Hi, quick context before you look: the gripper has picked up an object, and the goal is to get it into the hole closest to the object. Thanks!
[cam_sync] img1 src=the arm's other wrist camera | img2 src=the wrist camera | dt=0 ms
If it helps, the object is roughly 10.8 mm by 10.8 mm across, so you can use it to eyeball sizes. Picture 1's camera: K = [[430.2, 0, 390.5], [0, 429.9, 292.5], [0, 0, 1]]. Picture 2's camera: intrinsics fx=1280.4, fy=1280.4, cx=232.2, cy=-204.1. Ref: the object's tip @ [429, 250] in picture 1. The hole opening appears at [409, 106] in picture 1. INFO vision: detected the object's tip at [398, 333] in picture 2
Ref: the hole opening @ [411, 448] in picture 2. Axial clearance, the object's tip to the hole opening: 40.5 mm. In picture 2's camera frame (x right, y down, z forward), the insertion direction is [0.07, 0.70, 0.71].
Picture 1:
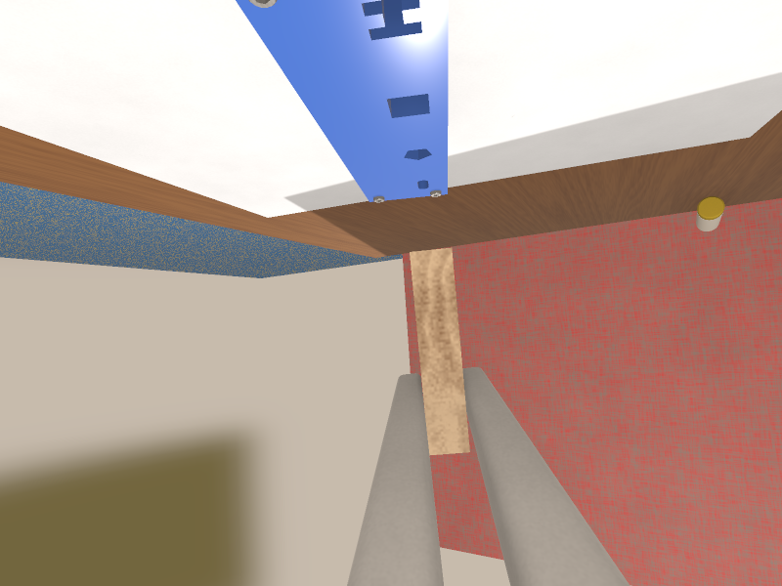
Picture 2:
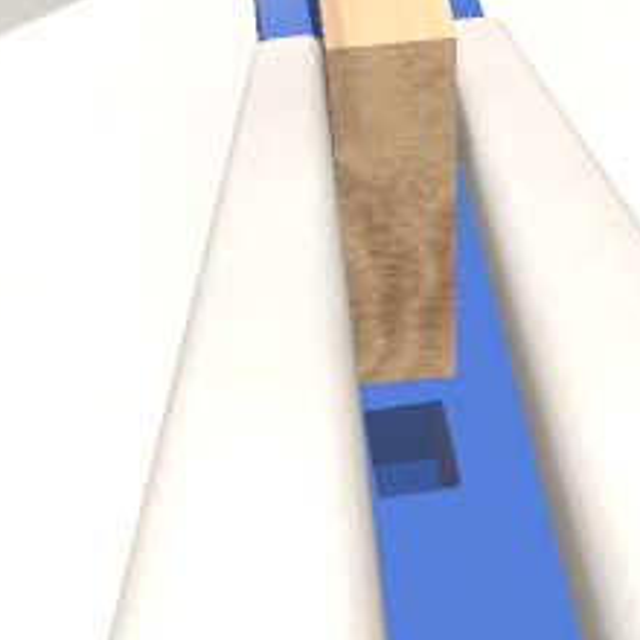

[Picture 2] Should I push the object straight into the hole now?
Not yet. Swing the object's back end 3 degrees to the right and 7 degrees nearer to the camera, pivoting on its tip. Twist it 4 degrees anticlockwise, as seen from its back end. Move the object 3 mm to the right and 1 mm further from the camera. Then guide it straight in.
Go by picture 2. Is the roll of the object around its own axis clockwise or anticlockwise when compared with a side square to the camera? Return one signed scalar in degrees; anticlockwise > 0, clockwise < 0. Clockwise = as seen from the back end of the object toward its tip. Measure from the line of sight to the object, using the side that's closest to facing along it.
5
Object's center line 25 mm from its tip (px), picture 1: [438, 342]
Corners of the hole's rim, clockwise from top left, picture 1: [386, 99], [428, 93], [429, 113], [391, 118]
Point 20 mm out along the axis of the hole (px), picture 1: [414, 177]
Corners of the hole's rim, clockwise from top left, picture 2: [362, 411], [442, 399], [461, 486], [378, 499]
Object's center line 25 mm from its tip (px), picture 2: [392, 197]
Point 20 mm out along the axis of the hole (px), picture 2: [416, 392]
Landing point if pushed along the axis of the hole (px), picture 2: [391, 455]
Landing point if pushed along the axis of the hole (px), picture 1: [419, 104]
